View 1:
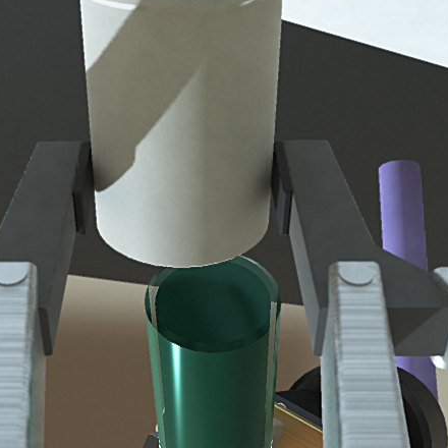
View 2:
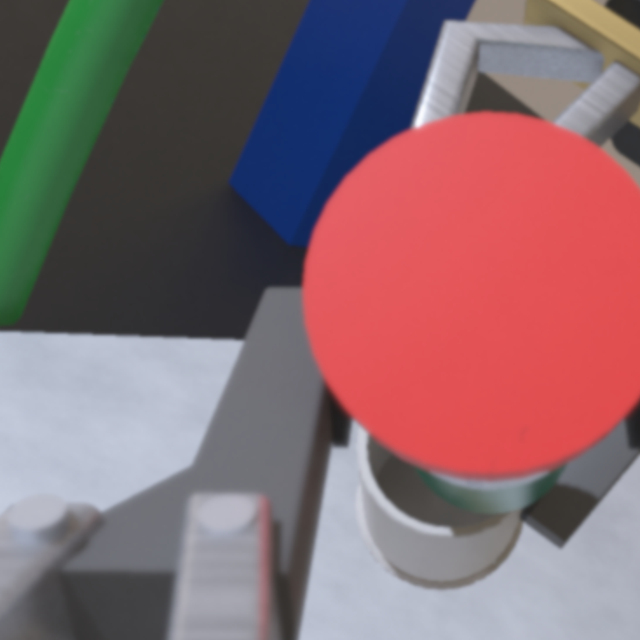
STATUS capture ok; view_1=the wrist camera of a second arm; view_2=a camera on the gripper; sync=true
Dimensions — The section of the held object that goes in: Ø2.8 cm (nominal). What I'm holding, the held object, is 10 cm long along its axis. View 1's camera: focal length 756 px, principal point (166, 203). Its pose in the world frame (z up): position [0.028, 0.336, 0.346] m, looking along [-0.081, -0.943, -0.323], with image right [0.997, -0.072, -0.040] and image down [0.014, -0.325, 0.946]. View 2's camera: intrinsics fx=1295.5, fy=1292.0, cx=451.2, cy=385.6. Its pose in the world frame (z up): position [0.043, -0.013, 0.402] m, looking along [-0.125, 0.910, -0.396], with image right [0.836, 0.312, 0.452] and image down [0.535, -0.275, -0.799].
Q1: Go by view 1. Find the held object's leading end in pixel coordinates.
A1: (212, 294)
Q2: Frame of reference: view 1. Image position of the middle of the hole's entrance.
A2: (182, 218)
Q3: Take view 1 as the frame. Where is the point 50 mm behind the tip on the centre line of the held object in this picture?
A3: (215, 432)
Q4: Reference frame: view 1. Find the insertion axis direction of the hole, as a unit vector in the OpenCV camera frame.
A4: [-0.02, -0.86, -0.51]
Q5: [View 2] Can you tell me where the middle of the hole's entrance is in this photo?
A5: (449, 446)
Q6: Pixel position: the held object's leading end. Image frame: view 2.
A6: (490, 430)
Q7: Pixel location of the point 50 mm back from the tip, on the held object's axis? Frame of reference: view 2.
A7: (489, 380)
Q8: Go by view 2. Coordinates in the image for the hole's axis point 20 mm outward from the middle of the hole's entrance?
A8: (454, 413)
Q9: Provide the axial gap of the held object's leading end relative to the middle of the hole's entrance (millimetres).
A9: 17.2 mm
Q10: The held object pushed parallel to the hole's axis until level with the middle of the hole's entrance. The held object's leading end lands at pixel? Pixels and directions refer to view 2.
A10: (483, 457)
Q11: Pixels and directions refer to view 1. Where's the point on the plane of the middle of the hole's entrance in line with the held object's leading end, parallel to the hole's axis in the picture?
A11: (213, 224)
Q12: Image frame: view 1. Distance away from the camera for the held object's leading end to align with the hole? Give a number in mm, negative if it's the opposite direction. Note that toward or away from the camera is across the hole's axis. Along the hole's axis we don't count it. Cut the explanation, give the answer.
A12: 1.9
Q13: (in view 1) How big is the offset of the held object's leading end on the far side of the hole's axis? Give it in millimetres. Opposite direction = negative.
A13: -1.9
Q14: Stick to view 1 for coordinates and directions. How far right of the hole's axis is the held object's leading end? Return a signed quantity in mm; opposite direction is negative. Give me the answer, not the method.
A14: 6.1
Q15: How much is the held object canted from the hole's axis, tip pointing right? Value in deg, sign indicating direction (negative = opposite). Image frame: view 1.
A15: -2
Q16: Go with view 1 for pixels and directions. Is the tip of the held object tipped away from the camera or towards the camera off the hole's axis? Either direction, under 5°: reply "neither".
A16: Towards
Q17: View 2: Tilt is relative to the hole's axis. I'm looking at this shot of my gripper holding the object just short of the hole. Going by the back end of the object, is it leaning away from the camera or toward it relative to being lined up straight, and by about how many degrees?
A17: Toward the camera, 10°
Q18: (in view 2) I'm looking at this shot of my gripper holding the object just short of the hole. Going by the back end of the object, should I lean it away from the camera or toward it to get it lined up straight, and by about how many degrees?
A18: Away from the camera, 10°
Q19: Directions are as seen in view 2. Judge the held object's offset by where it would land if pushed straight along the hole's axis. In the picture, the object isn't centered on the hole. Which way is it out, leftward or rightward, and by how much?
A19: Rightward, 6.3 mm
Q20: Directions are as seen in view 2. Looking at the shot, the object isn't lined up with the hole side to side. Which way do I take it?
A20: Left
